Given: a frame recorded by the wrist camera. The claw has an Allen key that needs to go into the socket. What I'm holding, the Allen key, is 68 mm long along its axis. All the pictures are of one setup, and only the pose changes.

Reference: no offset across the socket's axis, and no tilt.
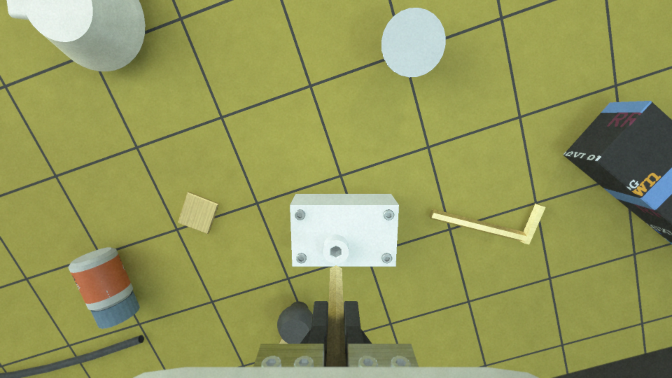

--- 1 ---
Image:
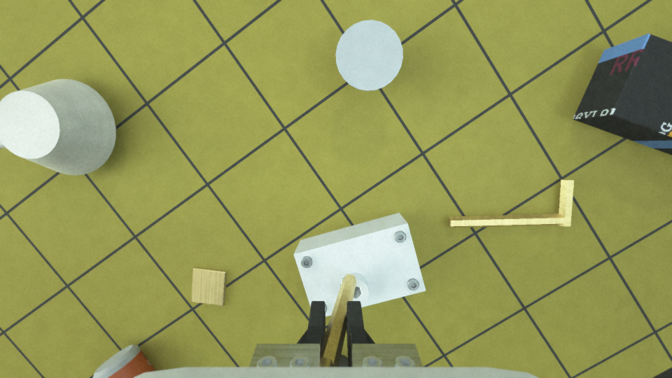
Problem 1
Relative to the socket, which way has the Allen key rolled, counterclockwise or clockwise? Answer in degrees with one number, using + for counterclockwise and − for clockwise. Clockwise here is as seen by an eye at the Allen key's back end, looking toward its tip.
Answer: 0.9

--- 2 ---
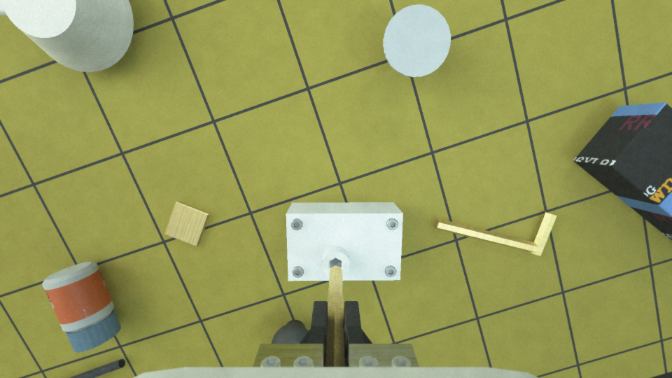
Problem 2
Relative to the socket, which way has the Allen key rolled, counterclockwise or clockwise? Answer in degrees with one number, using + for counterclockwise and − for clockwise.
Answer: 9.0

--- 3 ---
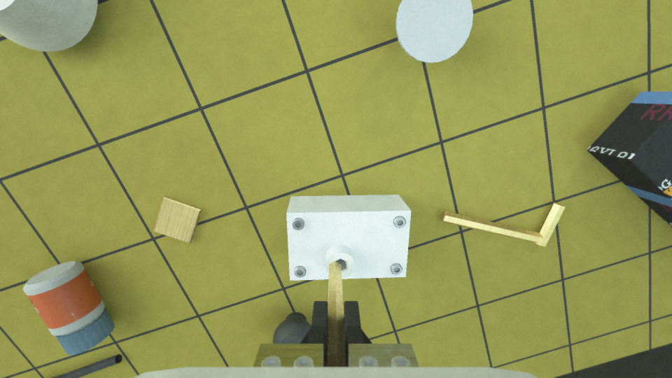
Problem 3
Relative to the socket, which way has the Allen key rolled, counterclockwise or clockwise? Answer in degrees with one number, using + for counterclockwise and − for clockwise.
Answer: -3.6

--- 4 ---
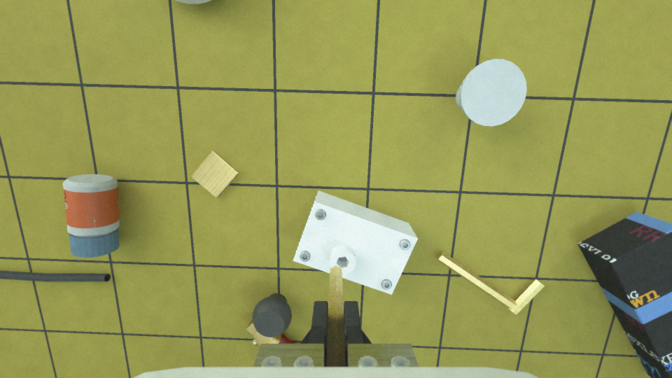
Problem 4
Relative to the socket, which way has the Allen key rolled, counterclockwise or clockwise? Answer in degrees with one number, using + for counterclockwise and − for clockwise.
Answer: 20.1

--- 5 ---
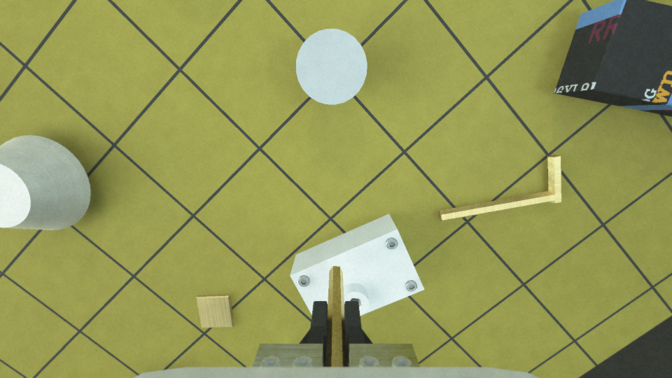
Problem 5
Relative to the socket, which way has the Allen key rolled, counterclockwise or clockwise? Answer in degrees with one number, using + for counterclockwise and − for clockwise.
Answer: -1.2

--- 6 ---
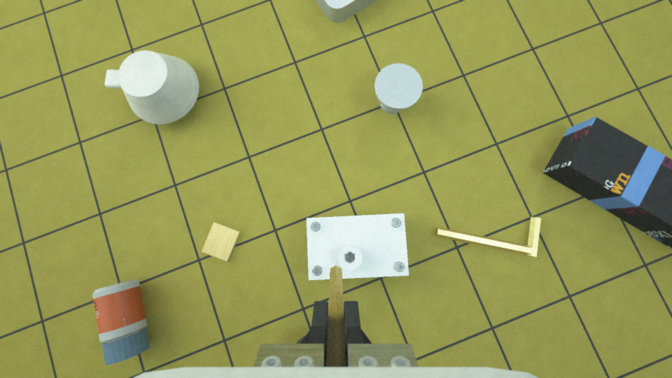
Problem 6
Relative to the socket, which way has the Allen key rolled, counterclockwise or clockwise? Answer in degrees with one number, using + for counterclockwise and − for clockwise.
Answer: -3.0

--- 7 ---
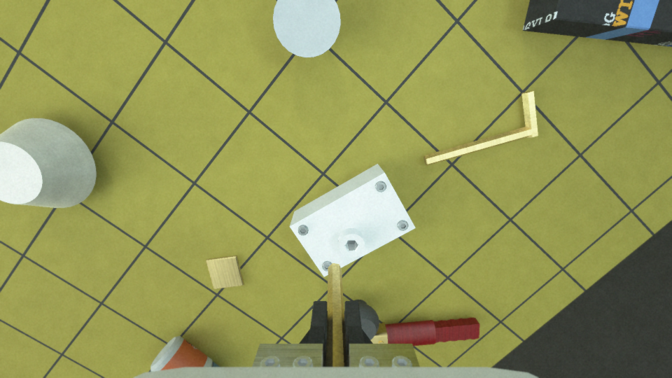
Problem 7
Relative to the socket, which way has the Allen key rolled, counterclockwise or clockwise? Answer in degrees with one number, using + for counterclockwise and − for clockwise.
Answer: -10.6
